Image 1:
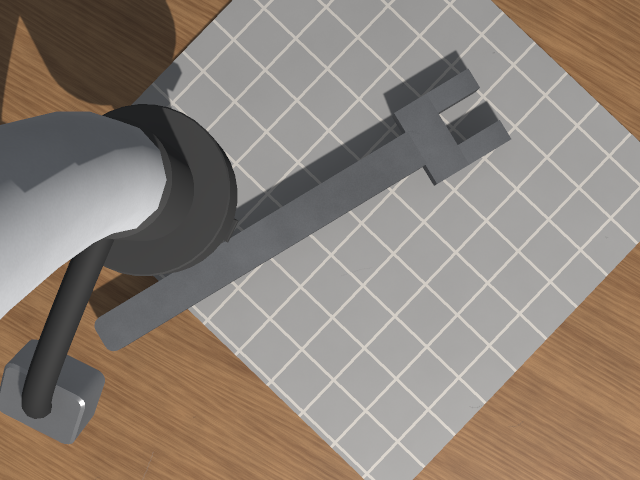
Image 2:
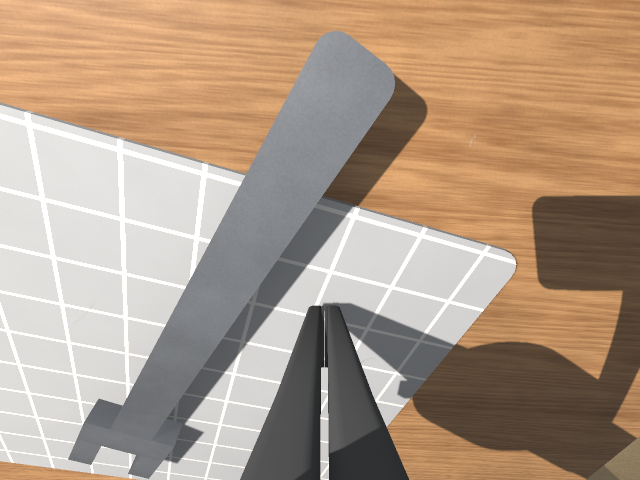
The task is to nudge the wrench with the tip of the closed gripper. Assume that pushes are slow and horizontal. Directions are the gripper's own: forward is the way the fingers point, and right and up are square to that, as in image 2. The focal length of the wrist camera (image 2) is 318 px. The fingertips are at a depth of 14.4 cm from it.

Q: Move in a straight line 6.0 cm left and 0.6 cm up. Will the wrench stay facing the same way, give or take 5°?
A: No

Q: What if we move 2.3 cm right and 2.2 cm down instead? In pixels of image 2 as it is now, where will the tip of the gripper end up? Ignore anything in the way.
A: (371, 340)

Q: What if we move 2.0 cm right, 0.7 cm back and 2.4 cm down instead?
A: (366, 355)

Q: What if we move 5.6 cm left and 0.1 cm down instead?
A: (201, 309)

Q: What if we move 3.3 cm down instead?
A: (324, 354)

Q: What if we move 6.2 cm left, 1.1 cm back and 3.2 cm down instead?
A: (195, 373)
